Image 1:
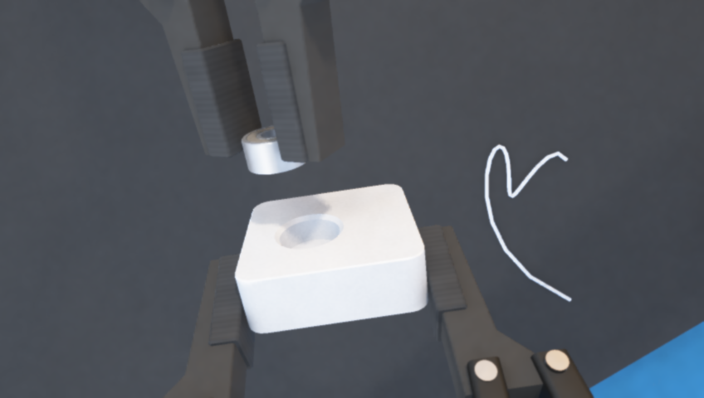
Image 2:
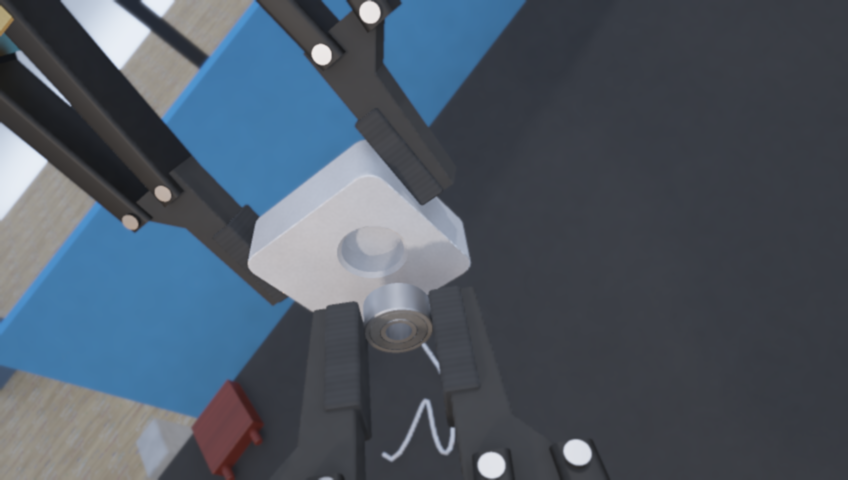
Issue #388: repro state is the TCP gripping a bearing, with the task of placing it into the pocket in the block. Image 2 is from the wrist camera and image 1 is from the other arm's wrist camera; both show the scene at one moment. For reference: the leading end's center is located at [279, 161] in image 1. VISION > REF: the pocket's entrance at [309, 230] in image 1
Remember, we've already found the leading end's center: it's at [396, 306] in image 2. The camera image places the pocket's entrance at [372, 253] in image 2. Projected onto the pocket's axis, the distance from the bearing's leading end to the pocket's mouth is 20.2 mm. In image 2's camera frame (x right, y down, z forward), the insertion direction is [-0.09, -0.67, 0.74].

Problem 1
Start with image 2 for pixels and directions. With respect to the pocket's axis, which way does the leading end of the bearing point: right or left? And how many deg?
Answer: left, 1°

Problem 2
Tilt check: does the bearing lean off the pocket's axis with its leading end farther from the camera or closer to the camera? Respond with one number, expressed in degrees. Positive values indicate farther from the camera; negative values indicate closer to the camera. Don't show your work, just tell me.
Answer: 0

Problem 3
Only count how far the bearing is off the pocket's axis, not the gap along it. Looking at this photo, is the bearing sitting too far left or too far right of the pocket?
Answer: It's sitting too far right.
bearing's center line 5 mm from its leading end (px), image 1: [275, 144]
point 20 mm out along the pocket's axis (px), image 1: [296, 164]
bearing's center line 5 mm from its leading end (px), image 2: [397, 321]
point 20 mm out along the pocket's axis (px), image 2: [374, 308]
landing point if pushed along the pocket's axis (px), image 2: [392, 250]
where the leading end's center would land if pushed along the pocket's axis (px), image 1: [293, 228]

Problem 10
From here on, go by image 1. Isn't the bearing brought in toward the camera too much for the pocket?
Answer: No
